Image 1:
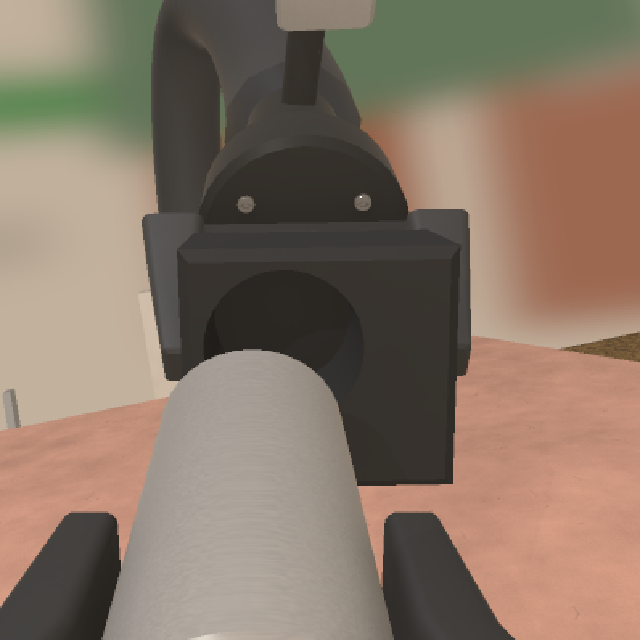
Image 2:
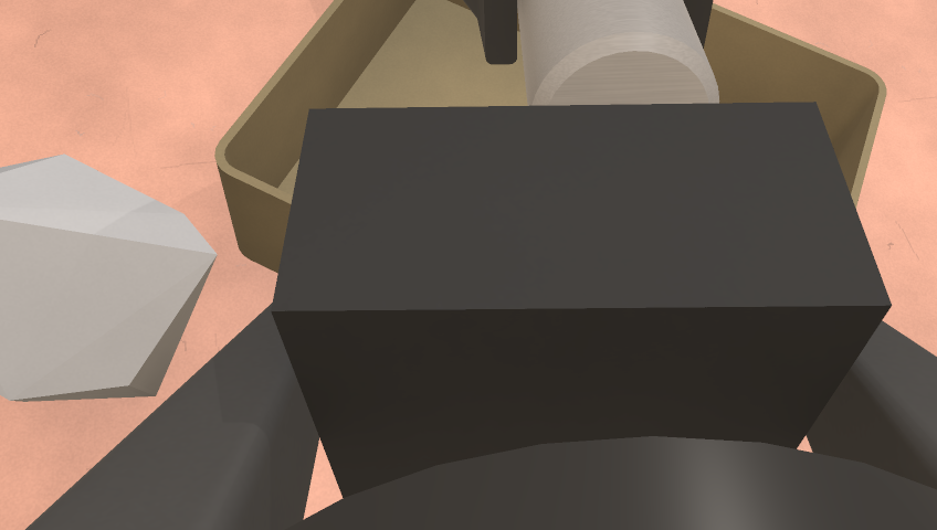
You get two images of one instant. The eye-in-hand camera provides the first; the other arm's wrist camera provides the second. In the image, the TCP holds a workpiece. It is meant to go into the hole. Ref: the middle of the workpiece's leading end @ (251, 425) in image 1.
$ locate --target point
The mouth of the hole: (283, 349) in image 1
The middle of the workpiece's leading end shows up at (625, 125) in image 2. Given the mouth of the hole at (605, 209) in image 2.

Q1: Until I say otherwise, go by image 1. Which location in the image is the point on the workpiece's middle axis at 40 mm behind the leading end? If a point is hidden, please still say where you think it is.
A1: (249, 620)
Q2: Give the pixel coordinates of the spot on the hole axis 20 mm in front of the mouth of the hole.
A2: (285, 383)
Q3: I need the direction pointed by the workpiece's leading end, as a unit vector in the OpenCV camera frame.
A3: [-0.03, -0.29, 0.96]
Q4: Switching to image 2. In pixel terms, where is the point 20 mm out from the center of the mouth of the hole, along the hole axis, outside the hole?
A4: (593, 109)
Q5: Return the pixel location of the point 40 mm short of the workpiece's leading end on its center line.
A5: (595, 6)
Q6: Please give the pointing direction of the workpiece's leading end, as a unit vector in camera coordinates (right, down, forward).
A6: [0.01, 0.70, -0.71]
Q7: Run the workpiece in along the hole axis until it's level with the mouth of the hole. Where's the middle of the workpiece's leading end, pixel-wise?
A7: (643, 238)
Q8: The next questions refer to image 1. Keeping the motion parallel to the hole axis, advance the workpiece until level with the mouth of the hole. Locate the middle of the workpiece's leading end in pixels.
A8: (255, 378)
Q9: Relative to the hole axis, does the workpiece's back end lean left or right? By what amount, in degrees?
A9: Right, 1°
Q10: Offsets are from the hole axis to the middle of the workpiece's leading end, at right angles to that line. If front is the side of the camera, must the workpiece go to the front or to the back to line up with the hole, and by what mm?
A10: To the front, 6.4 mm.
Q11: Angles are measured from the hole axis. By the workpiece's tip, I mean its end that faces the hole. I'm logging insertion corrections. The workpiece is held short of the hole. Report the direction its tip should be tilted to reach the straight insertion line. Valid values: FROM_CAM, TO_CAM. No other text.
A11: FROM_CAM
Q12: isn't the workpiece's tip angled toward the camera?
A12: yes
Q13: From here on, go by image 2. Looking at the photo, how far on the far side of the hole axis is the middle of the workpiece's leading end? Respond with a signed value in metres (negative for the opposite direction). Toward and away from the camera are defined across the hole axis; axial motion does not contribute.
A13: 0.0073
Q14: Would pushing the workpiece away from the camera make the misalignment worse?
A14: Yes
